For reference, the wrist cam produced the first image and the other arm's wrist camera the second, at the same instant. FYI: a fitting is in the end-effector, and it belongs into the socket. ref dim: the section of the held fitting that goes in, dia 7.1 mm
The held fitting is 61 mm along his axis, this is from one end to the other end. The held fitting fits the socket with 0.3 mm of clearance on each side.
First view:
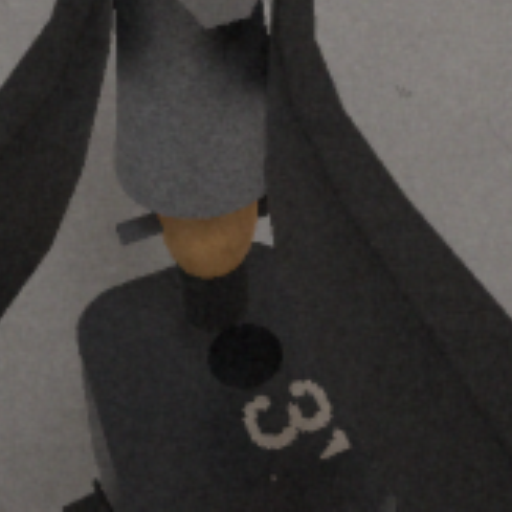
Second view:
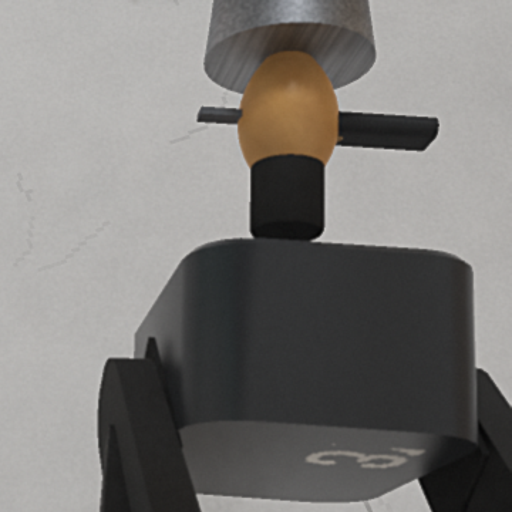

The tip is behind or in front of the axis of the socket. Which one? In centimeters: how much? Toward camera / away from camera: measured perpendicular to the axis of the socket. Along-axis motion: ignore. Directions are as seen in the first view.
0.1 cm in front

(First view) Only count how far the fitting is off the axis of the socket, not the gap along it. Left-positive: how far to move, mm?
-2 mm

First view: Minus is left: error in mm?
-2 mm

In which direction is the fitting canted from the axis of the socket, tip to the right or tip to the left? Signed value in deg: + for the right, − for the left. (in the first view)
0

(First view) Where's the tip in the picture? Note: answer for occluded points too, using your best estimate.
[216, 303]

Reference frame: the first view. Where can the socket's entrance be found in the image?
[245, 355]

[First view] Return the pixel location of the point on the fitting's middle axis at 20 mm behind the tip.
[200, 138]

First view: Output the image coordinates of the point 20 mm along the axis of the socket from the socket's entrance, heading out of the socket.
[230, 197]

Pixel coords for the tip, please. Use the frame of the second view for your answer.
[286, 232]

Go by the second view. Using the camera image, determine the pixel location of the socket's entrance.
[312, 311]

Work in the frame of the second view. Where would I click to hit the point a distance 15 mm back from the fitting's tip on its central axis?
[288, 92]

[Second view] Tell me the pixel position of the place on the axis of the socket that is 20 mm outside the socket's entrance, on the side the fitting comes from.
[312, 120]

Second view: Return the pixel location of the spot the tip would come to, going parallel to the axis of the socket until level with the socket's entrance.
[286, 309]

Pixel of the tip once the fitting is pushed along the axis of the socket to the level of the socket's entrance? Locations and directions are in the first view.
[222, 364]

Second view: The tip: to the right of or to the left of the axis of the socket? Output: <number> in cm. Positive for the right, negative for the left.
-0.2

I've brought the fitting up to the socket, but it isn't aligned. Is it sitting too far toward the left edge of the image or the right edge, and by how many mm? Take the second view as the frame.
The left edge, 2 mm
